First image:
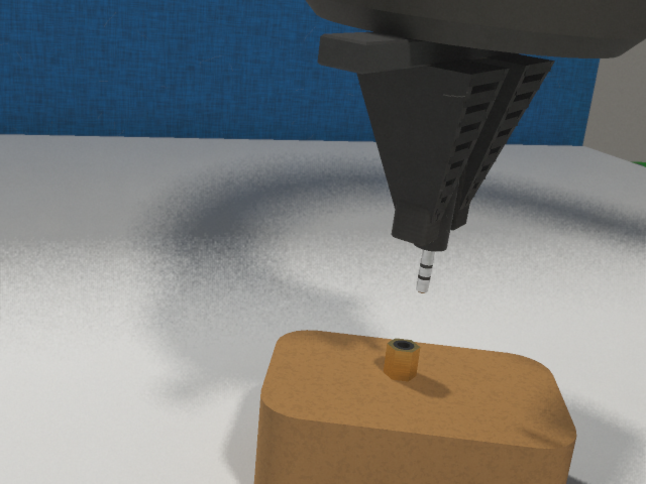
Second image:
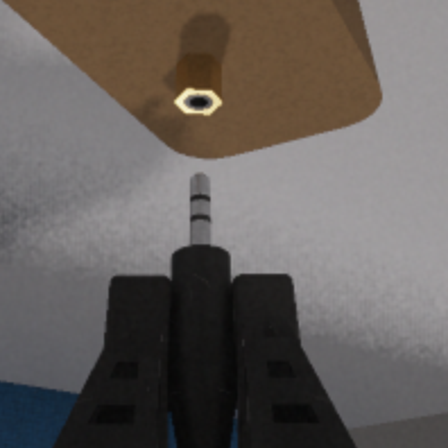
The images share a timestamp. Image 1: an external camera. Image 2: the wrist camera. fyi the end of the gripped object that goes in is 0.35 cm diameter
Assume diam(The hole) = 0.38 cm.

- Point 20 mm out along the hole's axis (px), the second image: (197, 197)
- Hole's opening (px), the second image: (198, 102)
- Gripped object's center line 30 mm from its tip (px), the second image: (202, 374)
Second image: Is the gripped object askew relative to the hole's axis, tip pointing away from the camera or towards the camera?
Away
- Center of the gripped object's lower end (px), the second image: (199, 176)
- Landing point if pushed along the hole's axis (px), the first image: (413, 349)
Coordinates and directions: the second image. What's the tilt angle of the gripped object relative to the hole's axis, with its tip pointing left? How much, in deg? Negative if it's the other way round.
1
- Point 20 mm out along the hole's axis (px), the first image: (412, 280)
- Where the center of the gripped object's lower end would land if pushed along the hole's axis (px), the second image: (200, 92)
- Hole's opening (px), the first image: (403, 345)
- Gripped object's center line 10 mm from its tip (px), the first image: (427, 258)
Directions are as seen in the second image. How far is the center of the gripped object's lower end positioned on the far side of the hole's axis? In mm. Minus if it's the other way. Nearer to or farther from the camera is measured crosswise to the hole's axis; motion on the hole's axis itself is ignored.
-3.4
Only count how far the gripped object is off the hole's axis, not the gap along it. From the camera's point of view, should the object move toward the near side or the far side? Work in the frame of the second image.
Toward the far side.
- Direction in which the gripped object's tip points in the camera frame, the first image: [-0.12, 0.93, 0.36]
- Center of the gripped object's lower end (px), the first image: (421, 291)
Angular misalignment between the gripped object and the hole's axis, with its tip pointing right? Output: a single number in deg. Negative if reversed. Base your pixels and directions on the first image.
-2
